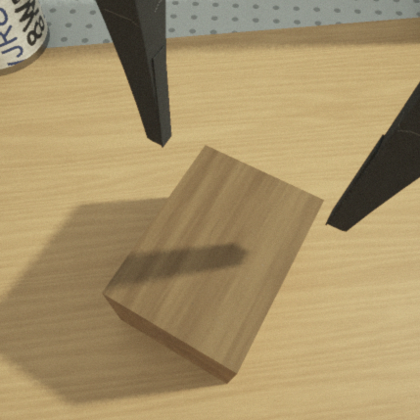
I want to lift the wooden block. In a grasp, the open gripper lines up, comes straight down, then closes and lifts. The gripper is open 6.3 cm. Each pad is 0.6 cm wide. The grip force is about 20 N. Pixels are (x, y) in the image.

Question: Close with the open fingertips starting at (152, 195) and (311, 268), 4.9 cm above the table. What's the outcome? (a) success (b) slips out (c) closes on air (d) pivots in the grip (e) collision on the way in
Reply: c
